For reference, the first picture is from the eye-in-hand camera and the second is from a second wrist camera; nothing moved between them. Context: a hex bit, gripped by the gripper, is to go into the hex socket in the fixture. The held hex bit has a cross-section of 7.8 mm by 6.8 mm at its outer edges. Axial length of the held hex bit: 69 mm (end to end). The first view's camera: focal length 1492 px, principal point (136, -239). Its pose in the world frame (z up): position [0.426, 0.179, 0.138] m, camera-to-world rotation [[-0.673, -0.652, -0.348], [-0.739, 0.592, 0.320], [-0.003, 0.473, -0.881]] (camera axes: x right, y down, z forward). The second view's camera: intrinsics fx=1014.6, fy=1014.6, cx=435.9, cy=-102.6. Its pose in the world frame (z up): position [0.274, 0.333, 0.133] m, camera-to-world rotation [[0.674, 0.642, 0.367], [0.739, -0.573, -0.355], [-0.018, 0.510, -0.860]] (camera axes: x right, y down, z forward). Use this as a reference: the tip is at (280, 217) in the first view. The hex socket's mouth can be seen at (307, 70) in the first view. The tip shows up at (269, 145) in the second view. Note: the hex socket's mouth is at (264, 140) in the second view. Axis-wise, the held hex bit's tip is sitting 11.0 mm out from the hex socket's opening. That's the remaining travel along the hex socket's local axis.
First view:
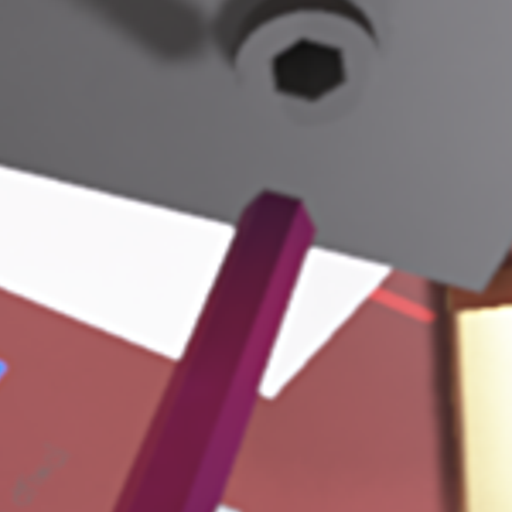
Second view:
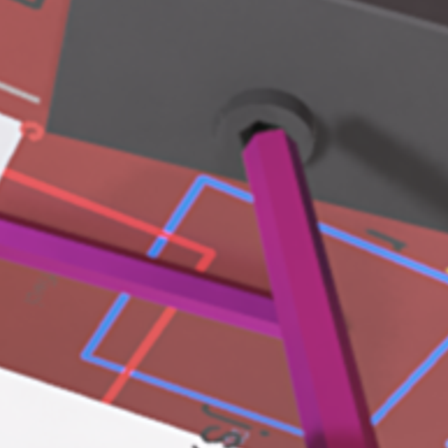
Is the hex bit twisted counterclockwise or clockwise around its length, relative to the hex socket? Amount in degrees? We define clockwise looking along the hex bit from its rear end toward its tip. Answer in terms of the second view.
16° counterclockwise
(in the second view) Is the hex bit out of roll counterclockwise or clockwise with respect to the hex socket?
Counterclockwise
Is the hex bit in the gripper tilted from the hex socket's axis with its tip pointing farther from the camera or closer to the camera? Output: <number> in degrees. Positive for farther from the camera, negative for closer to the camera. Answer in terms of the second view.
-1
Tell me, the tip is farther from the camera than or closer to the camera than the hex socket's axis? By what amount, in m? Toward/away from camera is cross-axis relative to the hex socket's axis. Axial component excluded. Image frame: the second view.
0.010 m closer
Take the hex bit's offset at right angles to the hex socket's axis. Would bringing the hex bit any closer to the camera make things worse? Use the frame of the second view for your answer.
Yes
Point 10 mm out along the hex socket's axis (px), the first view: (317, 136)
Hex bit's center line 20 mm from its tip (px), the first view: (226, 356)
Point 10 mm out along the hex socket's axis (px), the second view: (253, 188)
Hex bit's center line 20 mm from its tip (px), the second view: (297, 263)
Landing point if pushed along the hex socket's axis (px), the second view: (280, 93)
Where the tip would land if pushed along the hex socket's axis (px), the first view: (272, 141)
